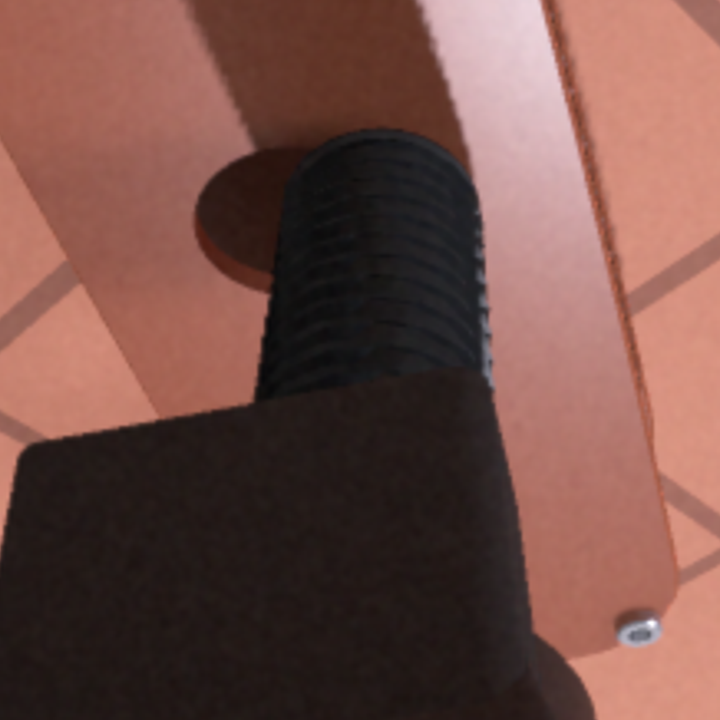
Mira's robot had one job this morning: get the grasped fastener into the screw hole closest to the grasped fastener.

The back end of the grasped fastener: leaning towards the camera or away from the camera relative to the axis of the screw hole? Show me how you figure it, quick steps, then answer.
If it were straight, the grasped fastener would be seen about 42° from end-on
It's seen about 31° from end-on
Its back end leans 42 - 31 = 11° towards the camera, so its tip points away from the camera
Answer: towards
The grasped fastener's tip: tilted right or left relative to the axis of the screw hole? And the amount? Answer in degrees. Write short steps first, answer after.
Tip at (382, 212)
20 mm back along its center line: (375, 365)
If it were straight, that would be at (388, 407)
The difference has a component of 14.2 px left
At about 14.72 px/mm, that's 14.2 / 14.72 = 1.0 mm
Its back end leans asin(1.0 / 20) = 3° that way, so its tip points right
Answer: right, 3°
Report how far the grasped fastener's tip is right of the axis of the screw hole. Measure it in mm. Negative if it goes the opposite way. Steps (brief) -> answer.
Tip at (382, 212), screw hole at (295, 225)
Gap along the axis ≈ 1.6 mm
Pushed straight in, it lands at (381, 198)
Its miss has a component of 86.6 px right
Scale that way ≈ 12.64 px/mm
Offset = 86.6 / 12.64 = 6.9 mm
Answer: 6.9
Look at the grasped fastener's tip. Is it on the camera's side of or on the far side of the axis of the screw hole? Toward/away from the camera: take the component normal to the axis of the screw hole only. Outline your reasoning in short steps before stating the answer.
Tip at (382, 212), screw hole at (295, 225)
Gap along the axis ≈ 1.6 mm
Pushed straight in, it lands at (381, 198)
Its miss has a component of 26.1 px towards the camera
Scale that way ≈ 9.4 px/mm
Offset = 26.1 / 9.4 = 2.8 mm
Answer: camera's side
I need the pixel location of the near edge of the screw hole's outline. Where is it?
(293, 146)
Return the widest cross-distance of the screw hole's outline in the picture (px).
204 px
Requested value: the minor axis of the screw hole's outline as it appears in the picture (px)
150 px
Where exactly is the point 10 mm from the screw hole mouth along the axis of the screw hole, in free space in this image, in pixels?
(292, 314)
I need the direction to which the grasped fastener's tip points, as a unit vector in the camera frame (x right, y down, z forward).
[0.06, -0.56, 0.83]
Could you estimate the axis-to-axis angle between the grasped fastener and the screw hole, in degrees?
11°
